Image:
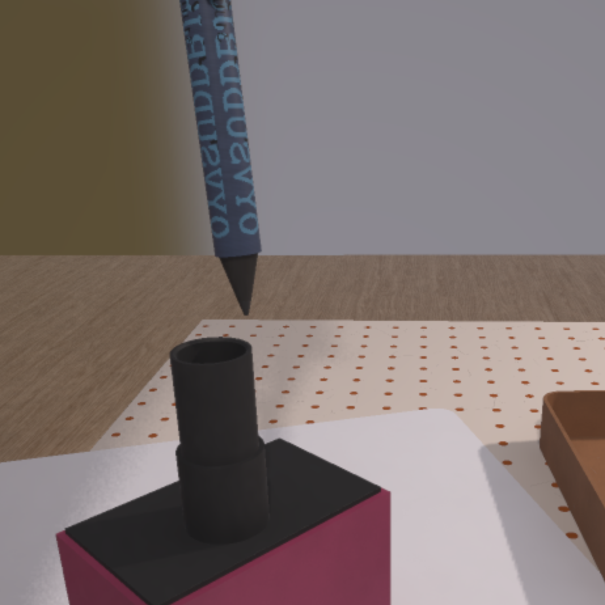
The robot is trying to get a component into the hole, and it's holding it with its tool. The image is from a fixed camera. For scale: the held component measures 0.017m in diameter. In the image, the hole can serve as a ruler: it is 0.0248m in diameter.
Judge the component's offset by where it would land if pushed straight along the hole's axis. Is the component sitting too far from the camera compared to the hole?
Yes

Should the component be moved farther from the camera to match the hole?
No

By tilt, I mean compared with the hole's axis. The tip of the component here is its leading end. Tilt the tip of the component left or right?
Left

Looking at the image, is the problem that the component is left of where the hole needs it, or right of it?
It's right of it.

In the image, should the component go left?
Yes

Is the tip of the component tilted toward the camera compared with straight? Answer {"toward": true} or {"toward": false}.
{"toward": true}

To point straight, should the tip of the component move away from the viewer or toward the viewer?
away

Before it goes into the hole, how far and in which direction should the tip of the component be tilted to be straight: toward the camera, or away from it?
8° away from the camera
